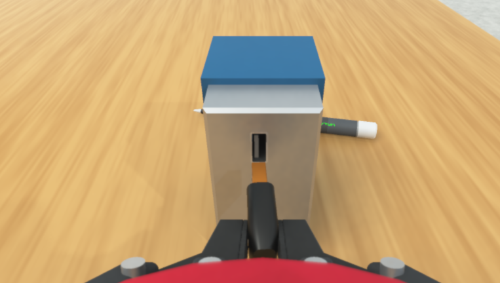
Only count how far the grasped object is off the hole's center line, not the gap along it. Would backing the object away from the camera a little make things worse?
Yes
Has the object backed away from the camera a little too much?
Yes
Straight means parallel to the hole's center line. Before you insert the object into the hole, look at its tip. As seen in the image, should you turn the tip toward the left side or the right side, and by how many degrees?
The right side, 3 degrees
